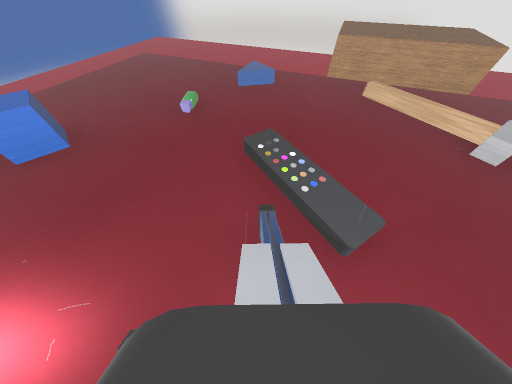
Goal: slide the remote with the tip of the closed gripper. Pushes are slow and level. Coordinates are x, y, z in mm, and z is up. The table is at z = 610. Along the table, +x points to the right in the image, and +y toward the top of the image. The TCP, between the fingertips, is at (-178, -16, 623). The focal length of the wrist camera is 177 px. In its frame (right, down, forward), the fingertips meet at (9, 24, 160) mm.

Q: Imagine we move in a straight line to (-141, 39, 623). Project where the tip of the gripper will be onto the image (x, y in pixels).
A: (298, 174)

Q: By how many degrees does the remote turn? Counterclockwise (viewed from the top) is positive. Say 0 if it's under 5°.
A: 0
